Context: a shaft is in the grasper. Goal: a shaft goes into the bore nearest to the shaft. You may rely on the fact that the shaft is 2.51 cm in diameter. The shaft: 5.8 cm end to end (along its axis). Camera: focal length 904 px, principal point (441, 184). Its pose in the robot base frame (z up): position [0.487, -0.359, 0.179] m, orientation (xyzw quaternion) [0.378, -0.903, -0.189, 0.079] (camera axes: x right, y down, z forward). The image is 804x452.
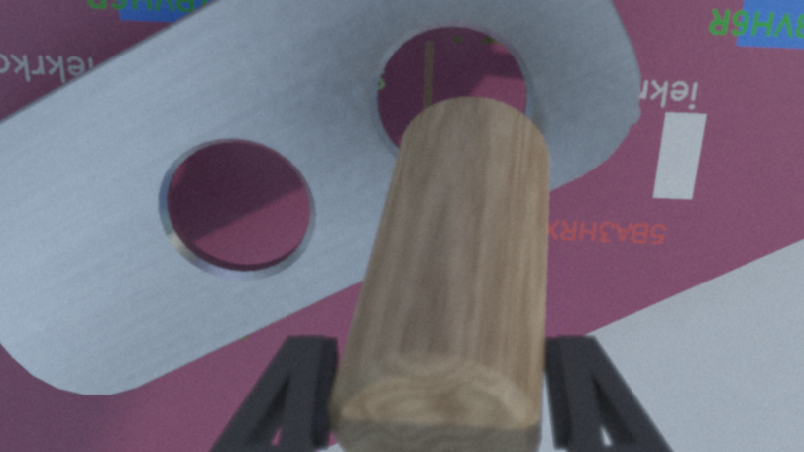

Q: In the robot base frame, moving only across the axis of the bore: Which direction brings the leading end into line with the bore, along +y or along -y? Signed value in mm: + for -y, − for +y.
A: +3

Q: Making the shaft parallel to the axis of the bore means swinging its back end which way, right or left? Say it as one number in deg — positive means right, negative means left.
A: +7

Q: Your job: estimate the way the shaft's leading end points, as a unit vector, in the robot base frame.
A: [0.07, -0.23, -0.97]

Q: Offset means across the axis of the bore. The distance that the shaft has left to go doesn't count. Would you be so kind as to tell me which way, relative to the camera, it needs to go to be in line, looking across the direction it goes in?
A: Toward the camera

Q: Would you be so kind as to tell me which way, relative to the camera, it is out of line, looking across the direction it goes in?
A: Away from the camera

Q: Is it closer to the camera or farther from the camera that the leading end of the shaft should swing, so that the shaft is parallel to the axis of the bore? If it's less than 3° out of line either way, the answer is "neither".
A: farther

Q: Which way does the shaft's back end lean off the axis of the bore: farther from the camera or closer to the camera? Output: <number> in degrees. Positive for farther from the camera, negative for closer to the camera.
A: +12

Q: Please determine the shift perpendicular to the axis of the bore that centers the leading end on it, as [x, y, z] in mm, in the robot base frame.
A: [8.5, -3.1, 0.0]

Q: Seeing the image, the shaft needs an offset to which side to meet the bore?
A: The left

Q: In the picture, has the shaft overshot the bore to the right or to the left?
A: It has overshot to the right.

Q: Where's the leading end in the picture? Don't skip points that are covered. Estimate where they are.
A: (474, 156)

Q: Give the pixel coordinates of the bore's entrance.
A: (451, 102)

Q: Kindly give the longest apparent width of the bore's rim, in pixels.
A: 152

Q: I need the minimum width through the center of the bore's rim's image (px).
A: 144

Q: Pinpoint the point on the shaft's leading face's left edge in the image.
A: (410, 156)

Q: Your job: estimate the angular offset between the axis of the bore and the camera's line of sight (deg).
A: 19

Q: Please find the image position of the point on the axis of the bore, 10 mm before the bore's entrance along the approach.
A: (452, 123)

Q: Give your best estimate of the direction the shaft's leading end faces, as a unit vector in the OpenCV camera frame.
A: [0.11, -0.58, 0.81]

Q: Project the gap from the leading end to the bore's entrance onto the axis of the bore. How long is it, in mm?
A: 4 mm

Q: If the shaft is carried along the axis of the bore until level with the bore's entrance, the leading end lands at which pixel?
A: (473, 148)
